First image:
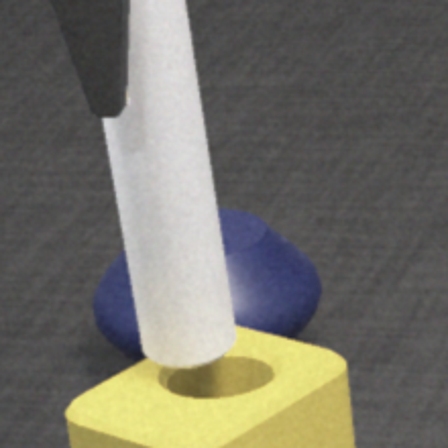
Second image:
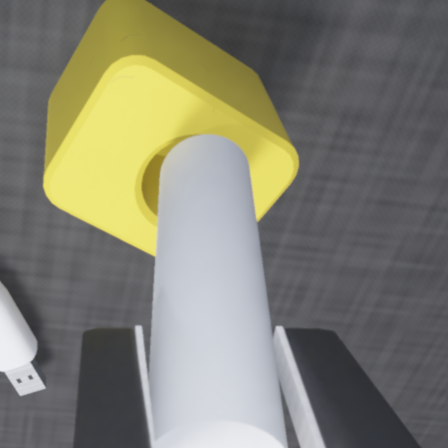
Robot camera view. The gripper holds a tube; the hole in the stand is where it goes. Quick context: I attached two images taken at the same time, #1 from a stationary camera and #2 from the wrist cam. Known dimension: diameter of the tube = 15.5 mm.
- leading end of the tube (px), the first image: [190, 346]
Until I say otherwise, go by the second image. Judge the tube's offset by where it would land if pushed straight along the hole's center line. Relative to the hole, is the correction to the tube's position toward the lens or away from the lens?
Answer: Away from the lens
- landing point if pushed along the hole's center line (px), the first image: [193, 367]
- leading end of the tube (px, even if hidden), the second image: [204, 173]
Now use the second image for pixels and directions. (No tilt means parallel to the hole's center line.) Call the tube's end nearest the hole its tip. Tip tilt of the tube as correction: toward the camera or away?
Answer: As correction, the tip should be tilted 2° toward the camera.
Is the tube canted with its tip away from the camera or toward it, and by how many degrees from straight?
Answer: Tip away from the camera, 2°
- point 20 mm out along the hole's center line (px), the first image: [205, 259]
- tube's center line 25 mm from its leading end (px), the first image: [168, 213]
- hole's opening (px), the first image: [219, 371]
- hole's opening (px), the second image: [190, 187]
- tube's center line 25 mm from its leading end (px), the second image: [207, 252]
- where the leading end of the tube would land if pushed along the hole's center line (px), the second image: [201, 163]
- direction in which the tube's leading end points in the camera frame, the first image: [0.18, 0.87, 0.46]
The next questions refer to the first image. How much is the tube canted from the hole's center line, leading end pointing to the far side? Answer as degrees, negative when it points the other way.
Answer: 6
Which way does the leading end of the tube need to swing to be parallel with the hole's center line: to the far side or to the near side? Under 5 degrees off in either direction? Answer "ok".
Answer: near side
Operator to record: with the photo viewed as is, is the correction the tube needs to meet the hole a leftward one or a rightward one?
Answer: Rightward
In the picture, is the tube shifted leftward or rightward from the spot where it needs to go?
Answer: It's shifted leftward.
